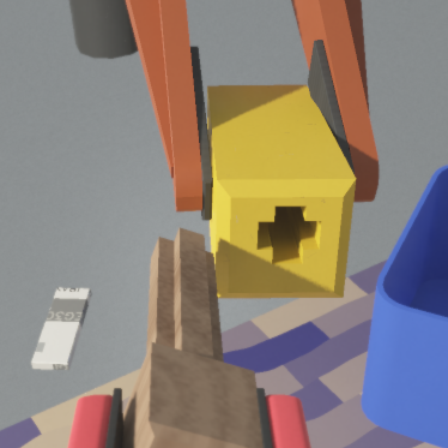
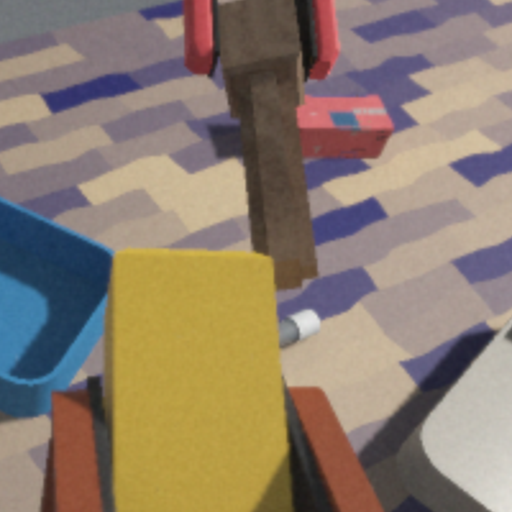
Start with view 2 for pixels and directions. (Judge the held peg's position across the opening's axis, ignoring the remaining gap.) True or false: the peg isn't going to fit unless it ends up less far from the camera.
True
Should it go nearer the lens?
Yes
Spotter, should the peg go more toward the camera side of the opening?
Yes
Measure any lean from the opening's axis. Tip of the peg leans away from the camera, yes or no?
No
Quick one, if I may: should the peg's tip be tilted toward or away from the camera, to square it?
Away
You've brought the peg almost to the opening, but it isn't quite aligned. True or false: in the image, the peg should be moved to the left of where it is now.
True
